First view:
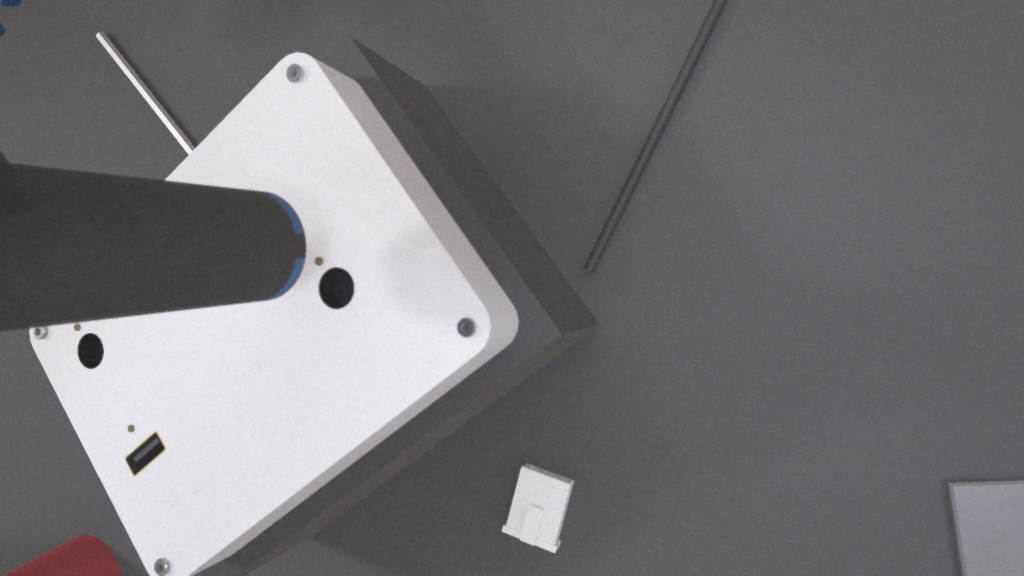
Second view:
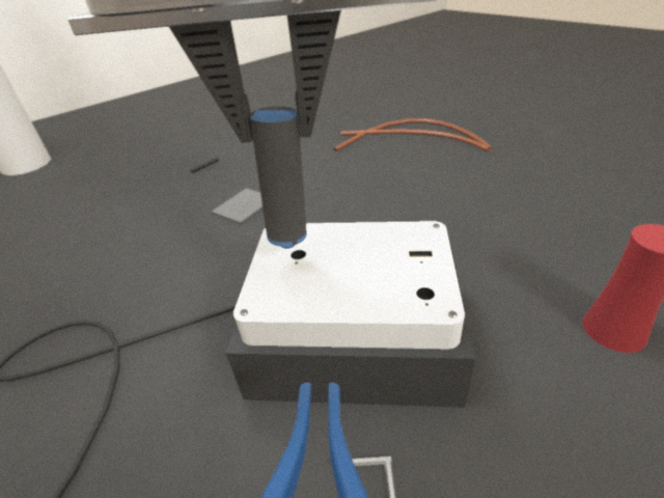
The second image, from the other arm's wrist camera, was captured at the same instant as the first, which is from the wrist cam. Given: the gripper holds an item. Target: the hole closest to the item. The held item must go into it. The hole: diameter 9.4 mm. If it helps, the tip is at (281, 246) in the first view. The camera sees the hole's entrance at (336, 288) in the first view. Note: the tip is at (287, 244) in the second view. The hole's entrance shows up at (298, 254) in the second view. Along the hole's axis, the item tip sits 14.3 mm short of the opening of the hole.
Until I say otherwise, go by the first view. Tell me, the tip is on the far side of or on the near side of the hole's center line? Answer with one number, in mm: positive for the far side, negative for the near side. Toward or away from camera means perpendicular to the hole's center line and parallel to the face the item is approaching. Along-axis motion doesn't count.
3.7
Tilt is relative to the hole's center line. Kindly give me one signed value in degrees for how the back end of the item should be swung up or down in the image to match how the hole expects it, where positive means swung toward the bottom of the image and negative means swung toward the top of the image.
-4°
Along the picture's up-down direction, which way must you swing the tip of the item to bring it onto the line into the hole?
Downward
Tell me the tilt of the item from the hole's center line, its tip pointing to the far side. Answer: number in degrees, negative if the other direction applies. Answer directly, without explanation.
-1
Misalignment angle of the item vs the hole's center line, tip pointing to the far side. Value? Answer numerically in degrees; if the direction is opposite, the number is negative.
-1
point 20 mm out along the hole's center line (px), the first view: (275, 287)
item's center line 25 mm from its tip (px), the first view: (180, 246)
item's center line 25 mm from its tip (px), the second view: (283, 203)
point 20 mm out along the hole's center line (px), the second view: (293, 226)
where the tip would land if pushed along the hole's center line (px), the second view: (291, 264)
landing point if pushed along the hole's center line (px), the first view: (324, 250)
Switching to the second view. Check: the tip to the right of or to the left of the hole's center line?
left
